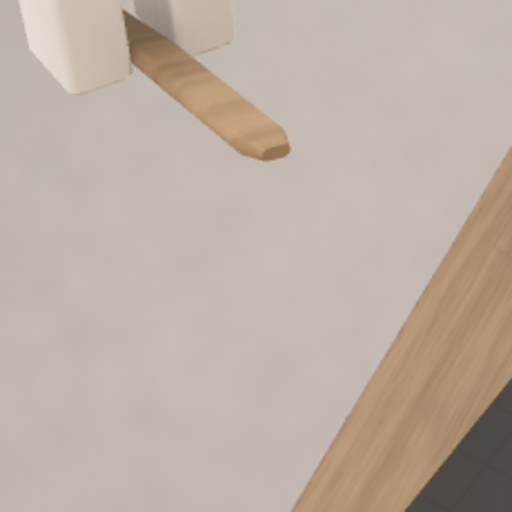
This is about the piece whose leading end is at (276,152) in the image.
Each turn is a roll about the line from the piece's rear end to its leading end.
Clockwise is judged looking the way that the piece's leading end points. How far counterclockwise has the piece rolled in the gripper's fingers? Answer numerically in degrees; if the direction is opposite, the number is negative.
10.1
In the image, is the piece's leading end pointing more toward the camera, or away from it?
toward
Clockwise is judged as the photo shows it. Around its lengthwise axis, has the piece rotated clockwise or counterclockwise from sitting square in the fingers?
clockwise
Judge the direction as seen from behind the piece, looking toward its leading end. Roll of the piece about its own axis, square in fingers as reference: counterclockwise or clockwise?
counterclockwise
